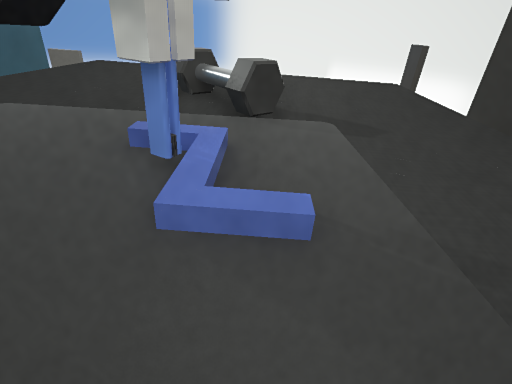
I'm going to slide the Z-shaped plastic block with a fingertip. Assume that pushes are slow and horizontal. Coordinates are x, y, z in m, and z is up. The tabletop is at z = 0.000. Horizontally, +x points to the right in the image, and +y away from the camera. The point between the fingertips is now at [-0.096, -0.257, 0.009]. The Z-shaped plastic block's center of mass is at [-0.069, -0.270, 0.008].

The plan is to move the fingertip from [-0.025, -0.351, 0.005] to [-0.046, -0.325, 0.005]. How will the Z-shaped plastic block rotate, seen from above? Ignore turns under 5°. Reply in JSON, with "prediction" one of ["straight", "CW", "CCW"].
{"prediction": "straight"}
